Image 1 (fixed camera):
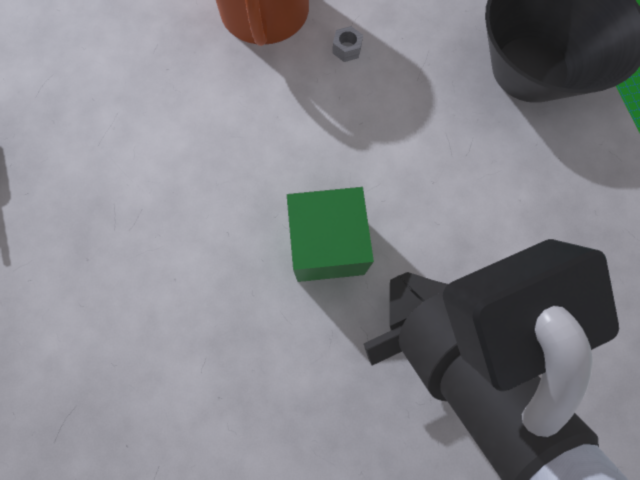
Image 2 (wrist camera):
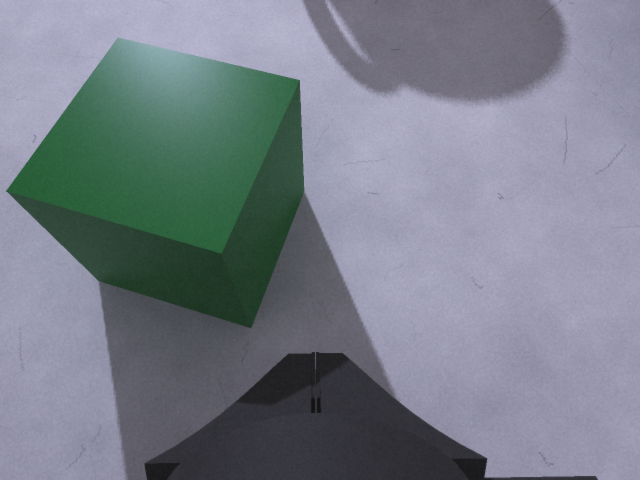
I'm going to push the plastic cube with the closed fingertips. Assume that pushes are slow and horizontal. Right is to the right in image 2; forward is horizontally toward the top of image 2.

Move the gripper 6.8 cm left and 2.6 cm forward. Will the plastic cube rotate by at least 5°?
No
